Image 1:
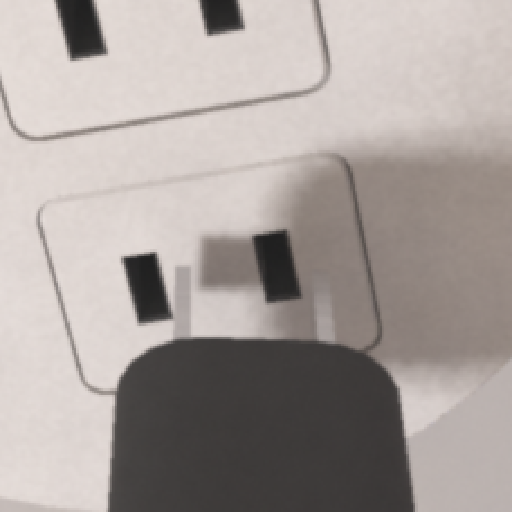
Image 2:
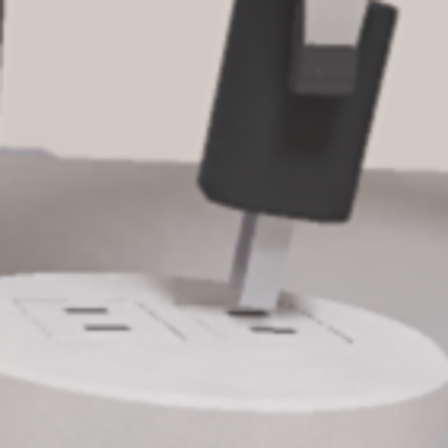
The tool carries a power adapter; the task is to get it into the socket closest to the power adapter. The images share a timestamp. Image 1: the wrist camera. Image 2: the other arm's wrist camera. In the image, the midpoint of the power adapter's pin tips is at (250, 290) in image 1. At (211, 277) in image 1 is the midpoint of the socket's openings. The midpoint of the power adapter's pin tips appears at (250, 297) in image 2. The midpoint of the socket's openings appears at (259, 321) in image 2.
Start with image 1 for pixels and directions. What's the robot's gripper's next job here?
Swing the power adapter's tail end 3° right and 5° to the near side, pivoting on its tip. Roll it 11° counterclockwise, as seen from its tail end. Move the power adapter 3.6 mm left and 1.2 mm to the far side. Then push it straight in.
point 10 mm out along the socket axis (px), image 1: (218, 353)
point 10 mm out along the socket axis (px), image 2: (266, 267)
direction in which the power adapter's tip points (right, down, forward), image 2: [-0.16, 0.92, 0.35]
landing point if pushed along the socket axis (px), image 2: (248, 316)
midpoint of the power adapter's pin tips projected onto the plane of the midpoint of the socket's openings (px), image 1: (247, 264)
